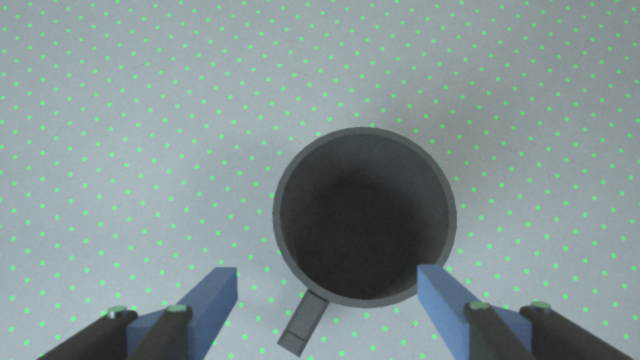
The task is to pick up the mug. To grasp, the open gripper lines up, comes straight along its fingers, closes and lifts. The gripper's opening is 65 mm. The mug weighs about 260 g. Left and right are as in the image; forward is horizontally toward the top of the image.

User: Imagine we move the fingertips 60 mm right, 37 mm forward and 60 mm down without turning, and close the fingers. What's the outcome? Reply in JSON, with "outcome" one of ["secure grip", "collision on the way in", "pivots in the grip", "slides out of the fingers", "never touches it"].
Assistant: {"outcome": "secure grip"}
